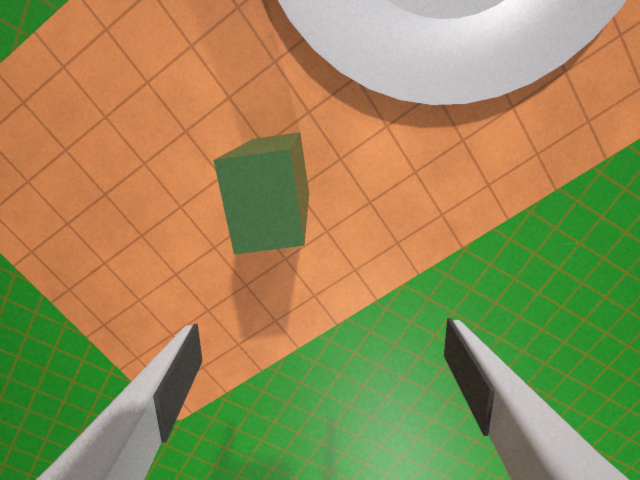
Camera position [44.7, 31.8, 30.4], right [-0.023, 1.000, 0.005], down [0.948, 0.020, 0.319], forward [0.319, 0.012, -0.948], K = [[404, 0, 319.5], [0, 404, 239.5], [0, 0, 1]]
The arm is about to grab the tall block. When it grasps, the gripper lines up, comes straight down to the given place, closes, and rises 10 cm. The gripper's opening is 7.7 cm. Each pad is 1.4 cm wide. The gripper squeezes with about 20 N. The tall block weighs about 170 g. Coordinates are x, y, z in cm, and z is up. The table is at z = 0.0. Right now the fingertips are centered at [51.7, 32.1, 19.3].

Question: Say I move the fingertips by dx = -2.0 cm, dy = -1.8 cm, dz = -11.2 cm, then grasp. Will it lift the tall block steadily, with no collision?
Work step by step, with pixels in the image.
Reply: Open fingertips: [220, 199] and [357, 196]
Their height above the table: 8.1 cm
Way in: clear.
The fingers overlap it by 3.7 cm from their tips.
Width at the pads: 3.9 cm
Once gripped, the pads press on it head-on.
Weight: about 170 g
Center of mass: [273, 181], 0.6 cm horizontally from the middle of where it's gripped
The pads can hold that.
Answer: Yes.
